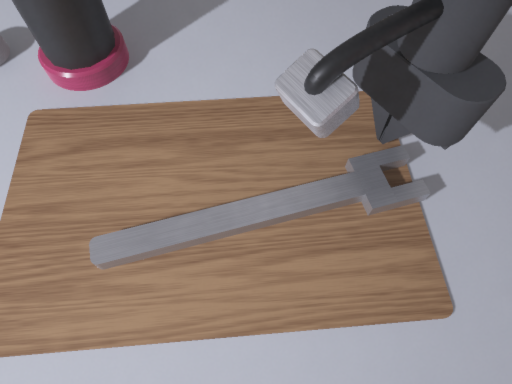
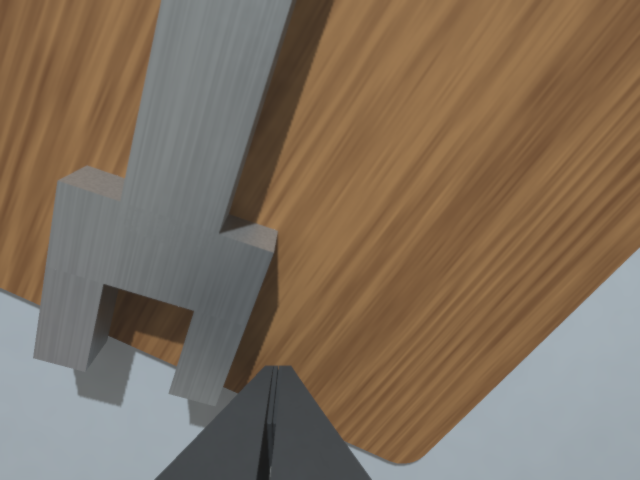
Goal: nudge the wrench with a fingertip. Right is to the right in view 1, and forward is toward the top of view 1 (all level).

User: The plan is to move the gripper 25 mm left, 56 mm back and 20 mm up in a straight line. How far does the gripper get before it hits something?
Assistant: About 12 mm
